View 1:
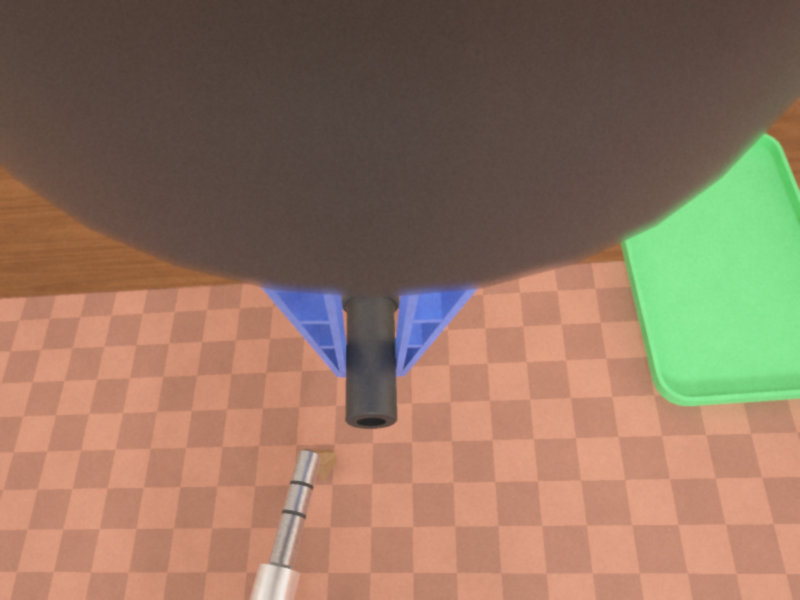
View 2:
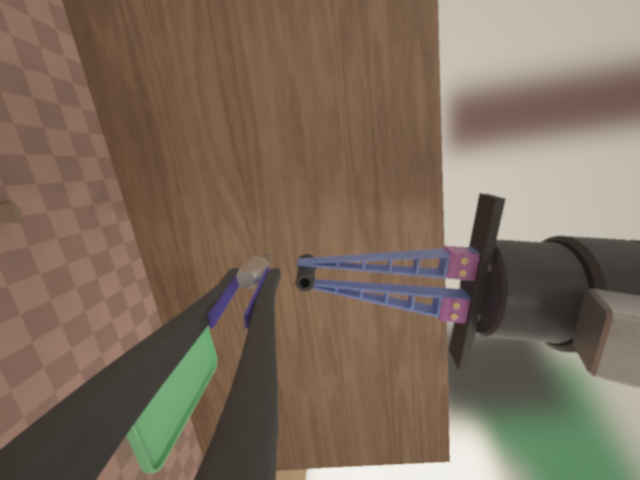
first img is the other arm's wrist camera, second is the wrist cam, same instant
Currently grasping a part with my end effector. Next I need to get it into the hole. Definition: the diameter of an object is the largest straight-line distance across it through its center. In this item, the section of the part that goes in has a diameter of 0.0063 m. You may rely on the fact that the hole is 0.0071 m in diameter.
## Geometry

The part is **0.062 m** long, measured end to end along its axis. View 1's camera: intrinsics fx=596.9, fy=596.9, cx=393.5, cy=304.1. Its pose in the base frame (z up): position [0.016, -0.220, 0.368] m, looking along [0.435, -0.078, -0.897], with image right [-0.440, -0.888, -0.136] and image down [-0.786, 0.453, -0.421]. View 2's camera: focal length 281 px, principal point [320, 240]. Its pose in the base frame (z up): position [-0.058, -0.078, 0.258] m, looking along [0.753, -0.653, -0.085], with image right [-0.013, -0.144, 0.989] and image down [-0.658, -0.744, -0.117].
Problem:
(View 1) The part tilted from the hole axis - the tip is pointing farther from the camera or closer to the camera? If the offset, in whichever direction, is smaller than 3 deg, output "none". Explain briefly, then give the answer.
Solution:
If it were straight, the part would be seen about 76° from end-on
It's seen about 74° from end-on
Its tail end leans 76 - 74 = 2° closer to the camera, so its tip points farther from the camera
Answer: none
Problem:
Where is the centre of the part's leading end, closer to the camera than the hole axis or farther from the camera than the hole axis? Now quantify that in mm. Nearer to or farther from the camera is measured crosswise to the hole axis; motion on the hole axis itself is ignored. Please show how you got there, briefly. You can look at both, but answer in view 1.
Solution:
View 1: tip at [310, 451], hole at [371, 421]
View 2: tip at [266, 257], hole at [304, 283]
Let g be the gap along the axis, d the offset away from view 1's camera, and s the offset to the right in view 1
s ≈ -15.3 mm
In view 1 it looks 7.6 mm out along the axis: 0.96 g + 0.29 d + 0.02 s = 7.6
In view 2 it looks -25.4 mm across the axis (right is positive): -1.0 d + 0.04 s = -25.4
Solving: g = 0.7 mm, d = 24.8 mm
Answer: farther, 24.8 mm
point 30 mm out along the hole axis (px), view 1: [372, 558]
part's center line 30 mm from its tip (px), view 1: [279, 569]
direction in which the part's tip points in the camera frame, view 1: [0.18, -0.84, 0.51]
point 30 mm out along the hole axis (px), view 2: [302, 307]
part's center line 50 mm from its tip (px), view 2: [251, 274]
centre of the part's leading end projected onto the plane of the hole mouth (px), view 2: [266, 257]
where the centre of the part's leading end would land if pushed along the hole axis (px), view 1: [310, 449]
